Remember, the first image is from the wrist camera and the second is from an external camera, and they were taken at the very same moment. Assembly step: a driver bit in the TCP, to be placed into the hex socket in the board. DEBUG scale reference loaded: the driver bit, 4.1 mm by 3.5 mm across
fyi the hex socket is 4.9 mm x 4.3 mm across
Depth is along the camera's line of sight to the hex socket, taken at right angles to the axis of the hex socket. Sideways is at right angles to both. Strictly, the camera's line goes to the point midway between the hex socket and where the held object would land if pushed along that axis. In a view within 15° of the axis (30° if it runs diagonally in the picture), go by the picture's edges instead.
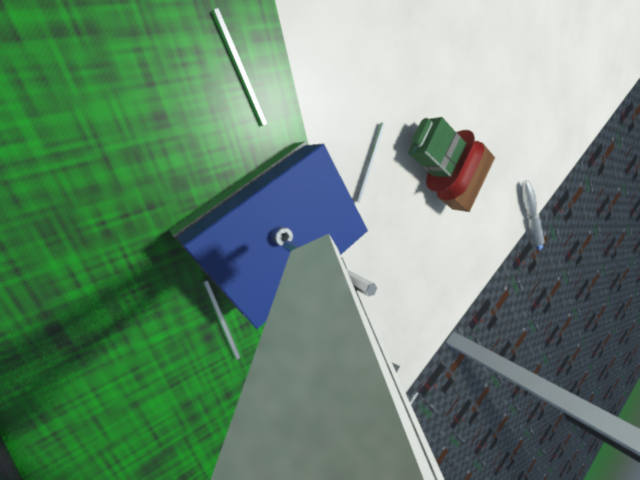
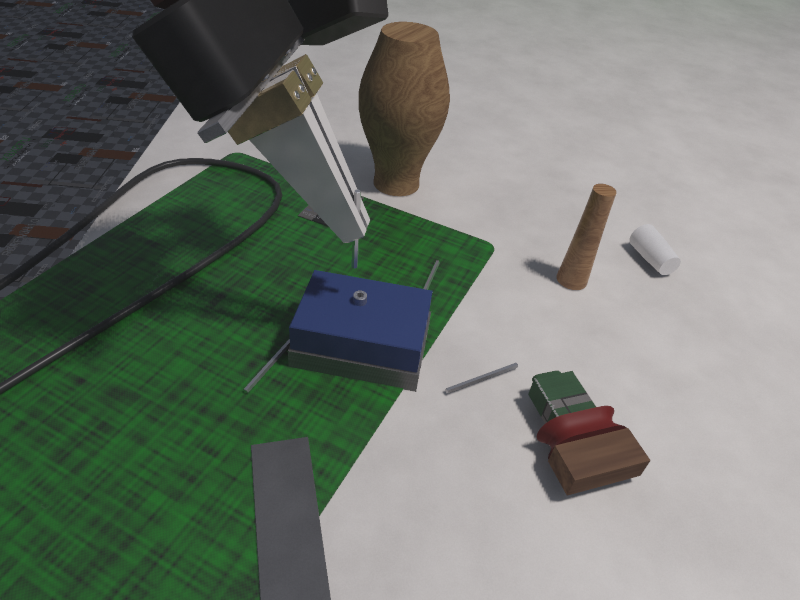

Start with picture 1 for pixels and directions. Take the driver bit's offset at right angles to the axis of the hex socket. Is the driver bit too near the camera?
Yes

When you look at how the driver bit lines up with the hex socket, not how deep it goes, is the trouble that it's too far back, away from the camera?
No

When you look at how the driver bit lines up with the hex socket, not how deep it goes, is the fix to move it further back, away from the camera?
Yes
